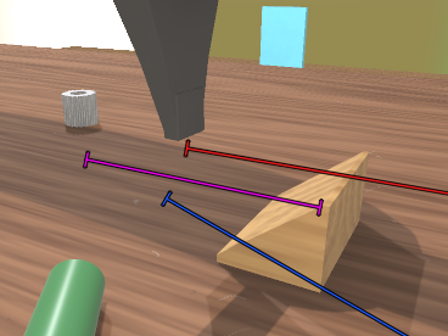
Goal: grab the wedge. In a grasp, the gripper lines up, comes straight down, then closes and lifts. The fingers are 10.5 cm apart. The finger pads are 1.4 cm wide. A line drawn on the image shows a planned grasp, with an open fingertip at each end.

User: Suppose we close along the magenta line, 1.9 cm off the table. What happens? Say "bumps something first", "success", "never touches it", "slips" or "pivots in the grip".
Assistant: bumps something first
